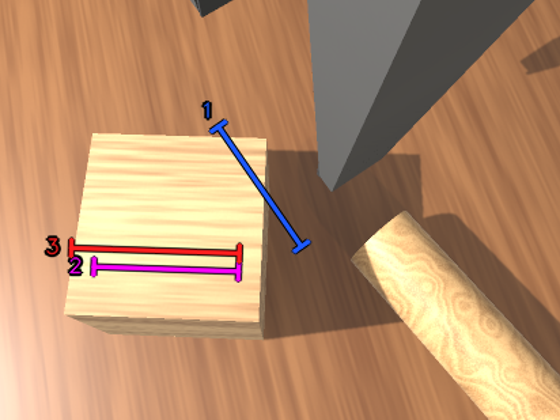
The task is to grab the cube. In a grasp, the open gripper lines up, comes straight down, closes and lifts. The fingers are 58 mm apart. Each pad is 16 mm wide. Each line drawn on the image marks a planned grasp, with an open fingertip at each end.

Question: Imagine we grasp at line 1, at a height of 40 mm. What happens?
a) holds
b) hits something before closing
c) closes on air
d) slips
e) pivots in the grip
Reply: d
